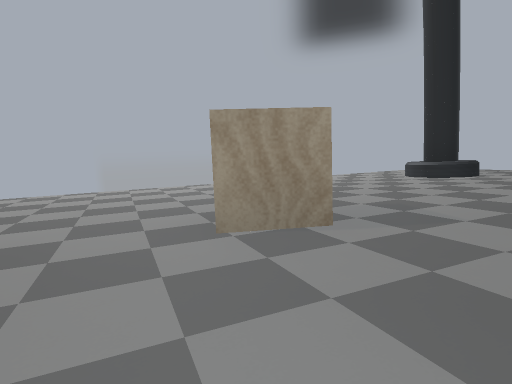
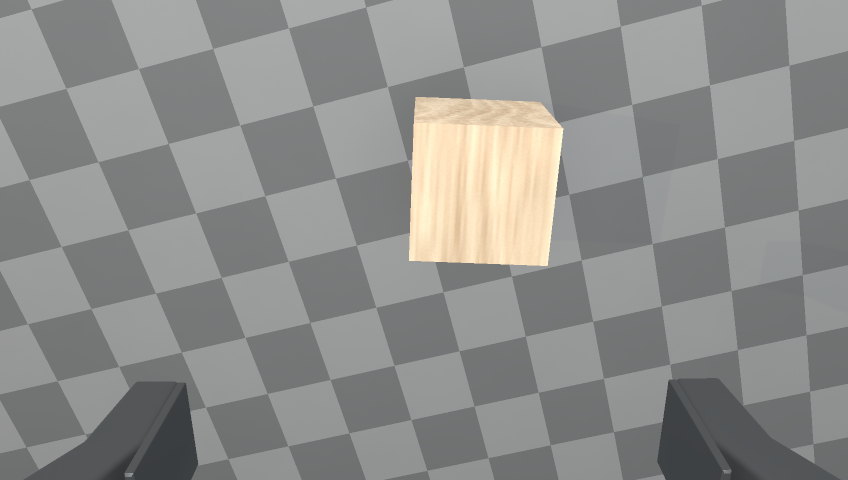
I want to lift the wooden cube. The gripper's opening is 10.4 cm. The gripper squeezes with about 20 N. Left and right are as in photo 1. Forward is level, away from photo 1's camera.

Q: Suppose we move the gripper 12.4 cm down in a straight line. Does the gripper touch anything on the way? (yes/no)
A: no
